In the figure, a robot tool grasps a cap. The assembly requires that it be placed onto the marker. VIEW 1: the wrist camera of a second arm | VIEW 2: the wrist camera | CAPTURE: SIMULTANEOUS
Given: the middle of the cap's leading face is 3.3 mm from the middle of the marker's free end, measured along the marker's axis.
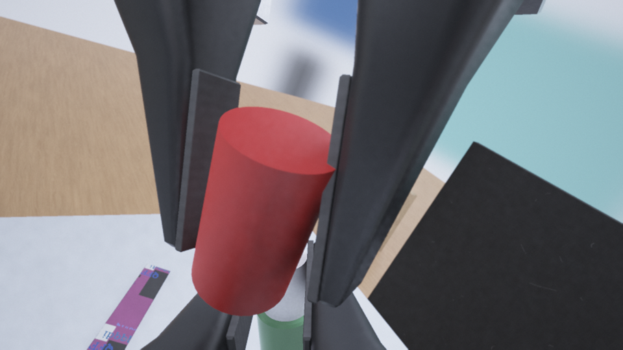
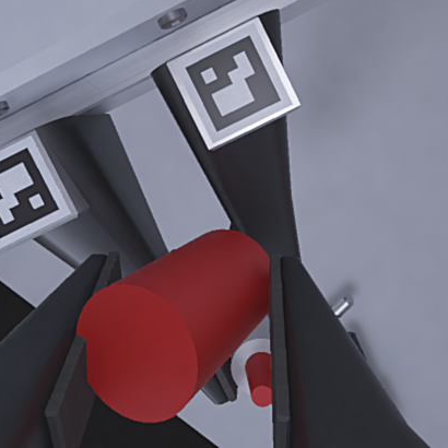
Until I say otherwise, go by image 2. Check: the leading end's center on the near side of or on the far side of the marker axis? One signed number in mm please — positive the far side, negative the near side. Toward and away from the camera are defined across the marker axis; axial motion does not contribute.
-23.8
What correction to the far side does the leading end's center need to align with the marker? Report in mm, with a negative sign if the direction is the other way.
23.8
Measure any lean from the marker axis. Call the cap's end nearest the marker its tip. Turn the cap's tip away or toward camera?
away
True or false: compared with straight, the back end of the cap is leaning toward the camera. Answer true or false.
false
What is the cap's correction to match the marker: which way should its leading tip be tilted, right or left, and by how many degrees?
Left, 21 degrees
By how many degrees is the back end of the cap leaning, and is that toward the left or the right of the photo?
21°, toward the left.
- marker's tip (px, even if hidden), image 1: [282, 221]
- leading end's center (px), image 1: [241, 272]
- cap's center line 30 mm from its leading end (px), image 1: [283, 138]
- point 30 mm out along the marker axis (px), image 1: [275, 107]
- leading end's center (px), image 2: [228, 279]
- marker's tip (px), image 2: [262, 396]
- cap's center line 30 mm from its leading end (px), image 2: [135, 352]
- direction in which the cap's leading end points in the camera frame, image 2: [0.39, -0.11, 0.91]
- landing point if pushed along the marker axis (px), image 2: [229, 273]
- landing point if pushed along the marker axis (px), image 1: [243, 286]
